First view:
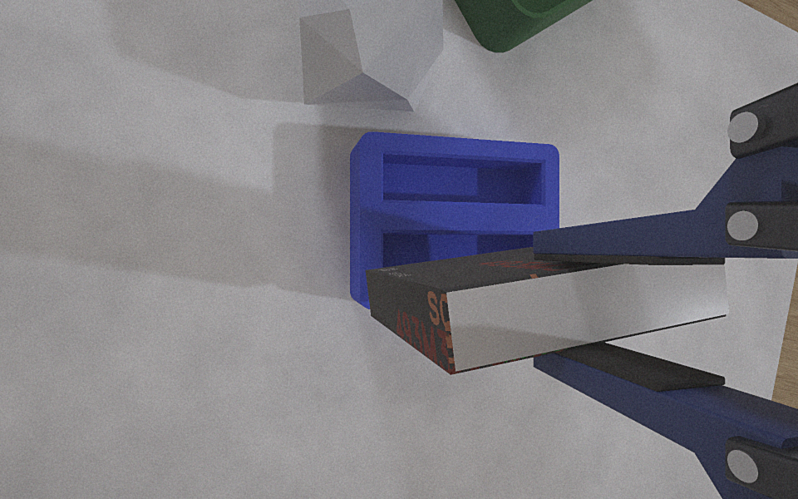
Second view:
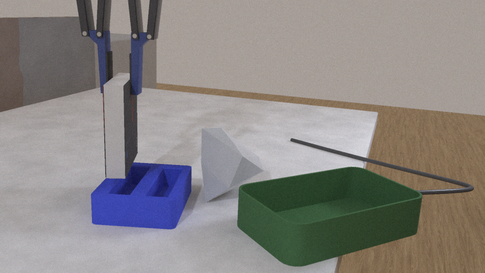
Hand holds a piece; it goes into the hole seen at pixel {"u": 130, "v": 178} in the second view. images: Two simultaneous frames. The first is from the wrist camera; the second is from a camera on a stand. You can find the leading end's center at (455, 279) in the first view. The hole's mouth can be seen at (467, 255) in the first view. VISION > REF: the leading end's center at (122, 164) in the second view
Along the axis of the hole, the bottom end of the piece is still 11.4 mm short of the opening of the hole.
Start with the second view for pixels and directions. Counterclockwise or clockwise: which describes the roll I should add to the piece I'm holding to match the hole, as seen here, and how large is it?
Clockwise, 7.1°.
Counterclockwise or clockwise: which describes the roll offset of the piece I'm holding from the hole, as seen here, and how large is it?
Counterclockwise, 7.1°.
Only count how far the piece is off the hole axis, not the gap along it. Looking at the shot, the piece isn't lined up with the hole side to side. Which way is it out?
Left
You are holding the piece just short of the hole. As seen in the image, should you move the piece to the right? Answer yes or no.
Yes
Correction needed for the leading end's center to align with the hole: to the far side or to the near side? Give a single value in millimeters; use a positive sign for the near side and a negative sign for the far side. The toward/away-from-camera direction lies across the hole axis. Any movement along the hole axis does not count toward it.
14.2
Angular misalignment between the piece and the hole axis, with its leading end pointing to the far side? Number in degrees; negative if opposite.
0.0
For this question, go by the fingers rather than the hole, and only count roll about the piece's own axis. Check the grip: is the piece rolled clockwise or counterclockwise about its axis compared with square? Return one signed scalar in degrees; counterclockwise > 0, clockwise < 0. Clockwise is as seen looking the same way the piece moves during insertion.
7.1
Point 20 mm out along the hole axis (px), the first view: (485, 255)
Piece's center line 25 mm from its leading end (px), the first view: (478, 283)
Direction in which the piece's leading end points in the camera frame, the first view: [-0.25, 0.00, 0.97]
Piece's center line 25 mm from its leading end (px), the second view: (122, 143)
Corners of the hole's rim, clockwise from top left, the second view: (131, 165), (149, 166), (129, 194), (107, 192)
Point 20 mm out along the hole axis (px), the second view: (129, 161)
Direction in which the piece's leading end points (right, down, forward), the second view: [-0.04, 0.96, 0.26]
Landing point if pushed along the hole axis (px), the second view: (123, 174)
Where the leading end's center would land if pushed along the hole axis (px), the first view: (446, 277)
